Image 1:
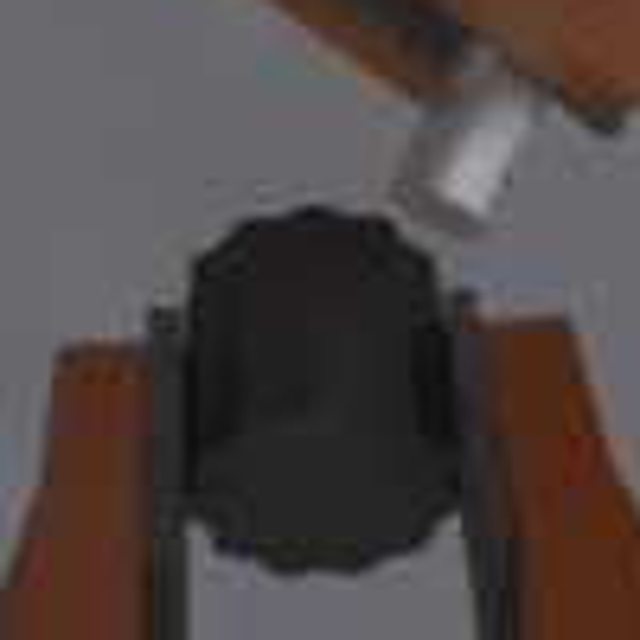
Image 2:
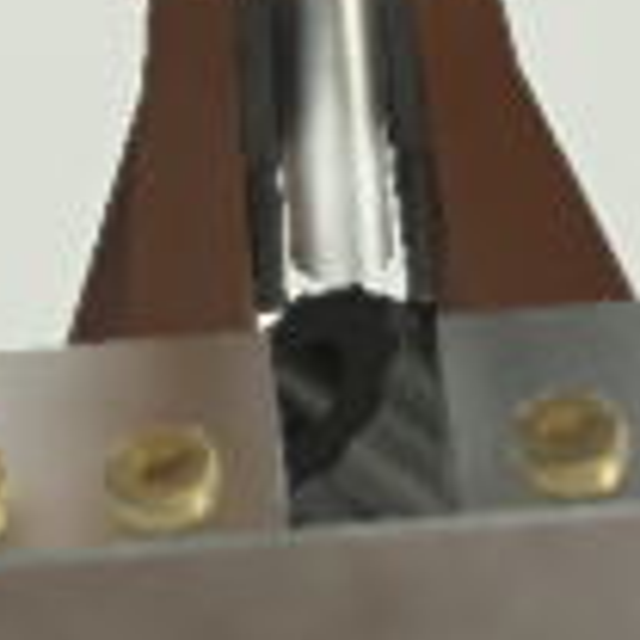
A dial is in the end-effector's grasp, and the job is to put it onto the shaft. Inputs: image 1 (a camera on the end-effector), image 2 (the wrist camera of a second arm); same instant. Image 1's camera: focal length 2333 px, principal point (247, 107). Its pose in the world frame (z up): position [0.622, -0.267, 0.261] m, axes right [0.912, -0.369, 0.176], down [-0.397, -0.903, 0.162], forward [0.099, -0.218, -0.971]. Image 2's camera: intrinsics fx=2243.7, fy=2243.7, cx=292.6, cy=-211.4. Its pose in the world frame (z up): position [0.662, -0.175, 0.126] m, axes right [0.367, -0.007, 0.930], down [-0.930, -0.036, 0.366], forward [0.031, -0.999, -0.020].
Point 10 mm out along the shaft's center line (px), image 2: (351, 376)
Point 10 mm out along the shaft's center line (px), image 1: (362, 366)
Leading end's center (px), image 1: (310, 295)
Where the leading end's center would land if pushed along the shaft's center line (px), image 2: (293, 291)
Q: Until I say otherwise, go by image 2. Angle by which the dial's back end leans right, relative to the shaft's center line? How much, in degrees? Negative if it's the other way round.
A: 37
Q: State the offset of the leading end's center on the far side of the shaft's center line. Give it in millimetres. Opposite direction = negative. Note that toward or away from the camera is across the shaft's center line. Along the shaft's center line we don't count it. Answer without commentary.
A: -3.2
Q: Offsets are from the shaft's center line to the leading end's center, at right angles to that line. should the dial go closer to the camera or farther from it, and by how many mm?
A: farther from the camera, 3.2 mm
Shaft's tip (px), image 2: (341, 248)
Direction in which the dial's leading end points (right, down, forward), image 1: [-0.03, -0.68, 0.73]
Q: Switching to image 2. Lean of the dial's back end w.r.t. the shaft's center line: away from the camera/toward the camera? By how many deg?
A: Away, 3°
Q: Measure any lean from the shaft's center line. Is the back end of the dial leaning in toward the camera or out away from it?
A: away
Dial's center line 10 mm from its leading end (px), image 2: (411, 471)
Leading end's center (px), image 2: (302, 388)
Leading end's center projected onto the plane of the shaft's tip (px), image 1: (366, 181)
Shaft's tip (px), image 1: (436, 211)
